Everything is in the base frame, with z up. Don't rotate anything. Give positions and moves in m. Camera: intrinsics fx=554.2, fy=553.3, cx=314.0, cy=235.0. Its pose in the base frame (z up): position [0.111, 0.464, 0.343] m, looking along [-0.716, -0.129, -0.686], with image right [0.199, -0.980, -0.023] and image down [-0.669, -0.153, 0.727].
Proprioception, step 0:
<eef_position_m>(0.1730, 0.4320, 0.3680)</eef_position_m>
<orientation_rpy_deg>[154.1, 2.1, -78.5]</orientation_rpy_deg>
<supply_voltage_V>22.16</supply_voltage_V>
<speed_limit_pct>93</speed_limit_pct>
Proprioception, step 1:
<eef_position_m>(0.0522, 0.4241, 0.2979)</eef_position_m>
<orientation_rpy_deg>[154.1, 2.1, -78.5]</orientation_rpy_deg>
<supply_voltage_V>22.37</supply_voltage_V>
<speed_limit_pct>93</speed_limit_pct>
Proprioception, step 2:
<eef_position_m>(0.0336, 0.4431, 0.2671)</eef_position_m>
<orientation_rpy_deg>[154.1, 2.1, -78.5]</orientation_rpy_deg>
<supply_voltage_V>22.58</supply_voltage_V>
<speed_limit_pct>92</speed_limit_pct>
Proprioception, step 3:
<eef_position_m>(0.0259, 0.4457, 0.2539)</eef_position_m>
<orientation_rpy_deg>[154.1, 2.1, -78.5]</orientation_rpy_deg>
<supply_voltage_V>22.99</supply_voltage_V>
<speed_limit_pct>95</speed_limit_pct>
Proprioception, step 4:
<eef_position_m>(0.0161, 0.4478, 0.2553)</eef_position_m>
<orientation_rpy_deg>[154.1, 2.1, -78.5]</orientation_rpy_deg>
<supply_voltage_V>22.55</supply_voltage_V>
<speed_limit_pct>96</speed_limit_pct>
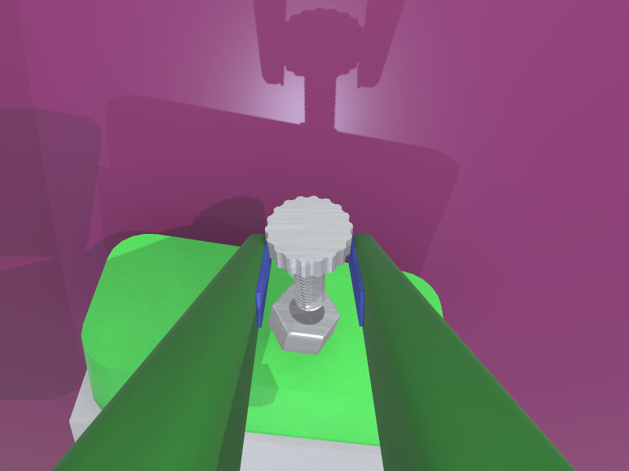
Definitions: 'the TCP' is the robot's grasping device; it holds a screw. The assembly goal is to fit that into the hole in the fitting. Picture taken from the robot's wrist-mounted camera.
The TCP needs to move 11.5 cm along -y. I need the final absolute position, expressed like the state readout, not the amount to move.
(0.0161, 0.3328, 0.2553)

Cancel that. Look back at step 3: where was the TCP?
(0.0259, 0.4457, 0.2539)
